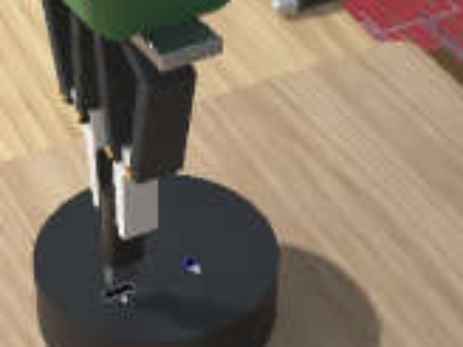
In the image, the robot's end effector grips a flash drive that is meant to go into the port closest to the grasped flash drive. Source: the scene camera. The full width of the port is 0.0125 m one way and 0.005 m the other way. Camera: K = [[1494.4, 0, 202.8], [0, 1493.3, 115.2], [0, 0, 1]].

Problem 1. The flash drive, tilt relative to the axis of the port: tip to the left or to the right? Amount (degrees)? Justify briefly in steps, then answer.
Tip at (122, 278)
20 mm back along its center line: (122, 243)
If it were straight, that would be at (120, 240)
The difference has a component of 1.9 px to the right
At about 2.64 px/mm, that's 1.9 / 2.64 = 0.7 mm
Its rear end leans asin(0.7 / 20) = 2° that way, so its tip points to the left
=> left, 2°
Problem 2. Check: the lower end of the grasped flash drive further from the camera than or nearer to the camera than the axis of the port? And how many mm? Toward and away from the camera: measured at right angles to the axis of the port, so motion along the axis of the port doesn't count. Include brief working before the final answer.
Tip at (122, 278), port at (118, 291)
Gap along the axis ≈ 8.1 mm
Pushed straight in, it lands at (122, 293)
Its miss has a component of 1.7 px nearer to the camera
Scale that way ≈ 1.8 px/mm
Offset = 1.7 / 1.8 = 0.9 mm
=> nearer, 0.9 mm
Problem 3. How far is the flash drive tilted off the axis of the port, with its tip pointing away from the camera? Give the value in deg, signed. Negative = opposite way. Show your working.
If it were straight, the flash drive would be seen about 46° from end-on
It's seen about 40° from end-on
Its rear end leans 46 - 40 = 6° nearer to the camera, so its tip points further from the camera
=> 6
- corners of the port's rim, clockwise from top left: (101, 293), (129, 282), (135, 290), (107, 301)
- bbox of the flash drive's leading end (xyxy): [105, 269, 138, 287]
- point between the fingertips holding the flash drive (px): (125, 214)
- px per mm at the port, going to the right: 2.6
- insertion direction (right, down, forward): [0.00, 0.79, 0.61]
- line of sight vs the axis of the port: 46°
